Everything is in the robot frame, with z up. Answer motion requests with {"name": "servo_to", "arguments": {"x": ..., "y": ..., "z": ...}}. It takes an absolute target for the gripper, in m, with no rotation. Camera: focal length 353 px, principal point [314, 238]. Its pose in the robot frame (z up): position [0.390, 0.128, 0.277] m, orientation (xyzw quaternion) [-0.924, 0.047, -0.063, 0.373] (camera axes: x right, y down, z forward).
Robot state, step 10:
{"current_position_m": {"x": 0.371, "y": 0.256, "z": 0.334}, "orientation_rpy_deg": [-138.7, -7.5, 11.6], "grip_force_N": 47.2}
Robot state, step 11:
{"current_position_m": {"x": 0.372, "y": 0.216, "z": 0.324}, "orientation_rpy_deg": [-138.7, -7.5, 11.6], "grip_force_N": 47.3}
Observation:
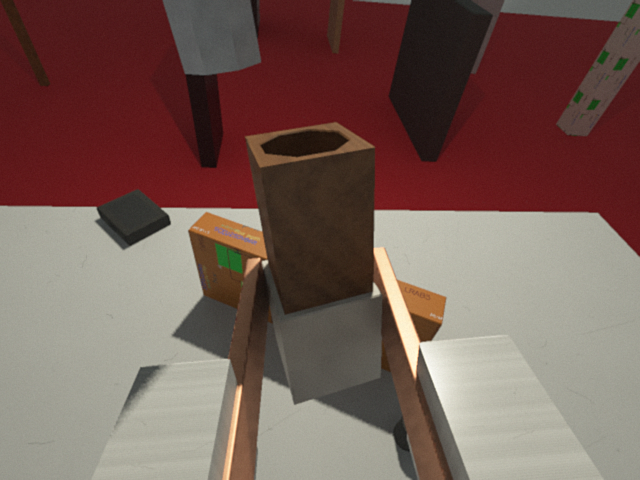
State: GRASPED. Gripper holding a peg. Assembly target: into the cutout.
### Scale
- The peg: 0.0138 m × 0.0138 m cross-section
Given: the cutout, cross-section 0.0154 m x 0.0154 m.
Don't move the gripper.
{"name": "servo_to", "arguments": {"x": 0.372, "y": 0.216, "z": 0.324}}
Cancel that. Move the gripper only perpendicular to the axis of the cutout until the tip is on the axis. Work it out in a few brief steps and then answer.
Now at {"x": 0.372, "y": 0.216, "z": 0.324}
Move by {"x": 0.012, "y": -0.010, "z": 0.004}
x: 0.372 + 0.012 = 0.384
y: 0.216 - 0.010 = 0.206
z: 0.324 + 0.004 = 0.328
So: {"name": "servo_to", "arguments": {"x": 0.384, "y": 0.206, "z": 0.328}}
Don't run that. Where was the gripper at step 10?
{"x": 0.371, "y": 0.256, "z": 0.334}
